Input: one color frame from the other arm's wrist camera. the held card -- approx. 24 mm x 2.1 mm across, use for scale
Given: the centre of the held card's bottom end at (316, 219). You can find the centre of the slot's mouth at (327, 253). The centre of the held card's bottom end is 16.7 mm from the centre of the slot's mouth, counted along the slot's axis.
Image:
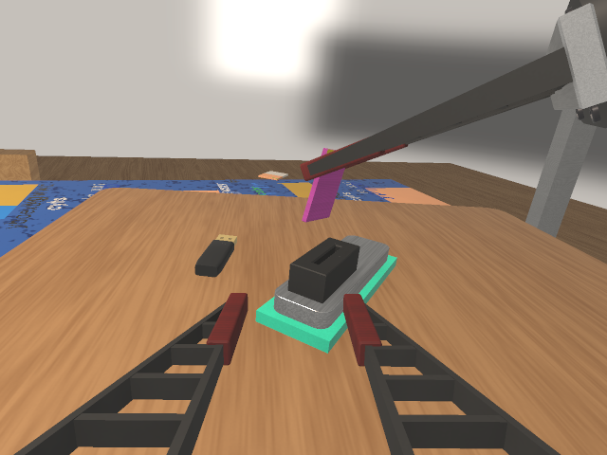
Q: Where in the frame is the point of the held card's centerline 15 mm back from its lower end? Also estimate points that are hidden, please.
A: (325, 187)

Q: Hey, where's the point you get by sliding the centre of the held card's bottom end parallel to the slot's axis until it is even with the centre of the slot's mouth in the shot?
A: (312, 252)

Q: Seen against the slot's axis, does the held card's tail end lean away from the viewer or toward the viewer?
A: Away

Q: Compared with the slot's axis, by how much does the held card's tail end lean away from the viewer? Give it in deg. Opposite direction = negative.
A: 5

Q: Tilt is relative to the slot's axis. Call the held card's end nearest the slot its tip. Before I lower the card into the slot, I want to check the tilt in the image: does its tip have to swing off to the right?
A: Yes

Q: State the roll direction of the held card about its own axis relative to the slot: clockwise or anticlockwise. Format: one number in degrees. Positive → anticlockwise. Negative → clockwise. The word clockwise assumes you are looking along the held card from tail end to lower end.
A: -1
